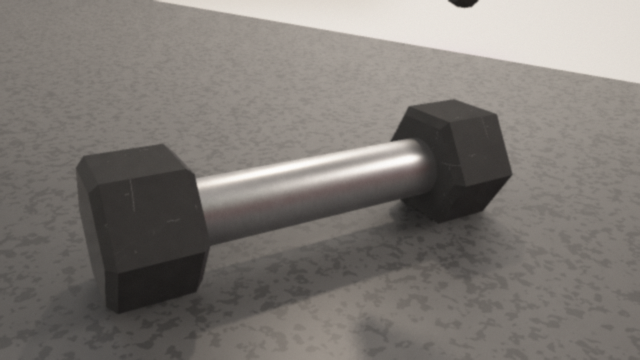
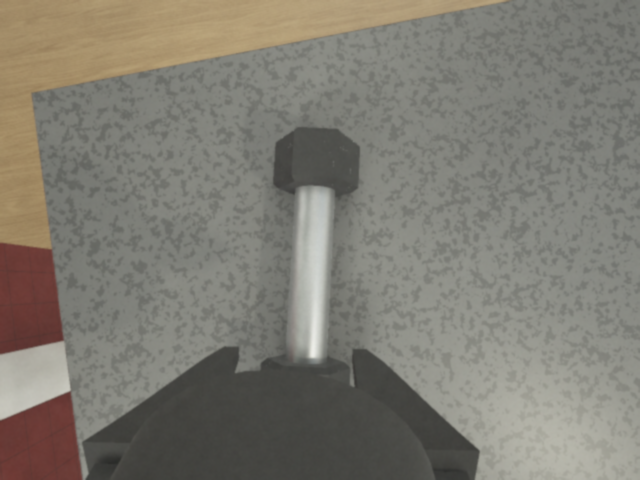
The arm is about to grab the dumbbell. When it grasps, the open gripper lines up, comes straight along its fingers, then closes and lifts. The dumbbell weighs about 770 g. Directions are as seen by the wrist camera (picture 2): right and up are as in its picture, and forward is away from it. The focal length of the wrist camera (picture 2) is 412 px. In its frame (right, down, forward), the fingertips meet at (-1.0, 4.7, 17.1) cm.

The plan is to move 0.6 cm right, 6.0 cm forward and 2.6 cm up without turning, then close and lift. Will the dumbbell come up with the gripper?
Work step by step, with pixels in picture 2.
Open fingertips: (270, 276) and (353, 278)
Their height above the table: 3.4 cm
Way in: clear.
The fingers overlap it by 0.1 cm from their tips.
They meet a corner or a slope.
That's too steep for friction to hold.
Answer: No.

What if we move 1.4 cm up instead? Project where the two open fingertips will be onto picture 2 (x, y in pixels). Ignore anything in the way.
(239, 318) and (352, 321)

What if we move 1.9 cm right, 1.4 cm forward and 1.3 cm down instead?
(288, 371) and (392, 373)

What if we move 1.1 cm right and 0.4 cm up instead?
(266, 341) and (379, 344)
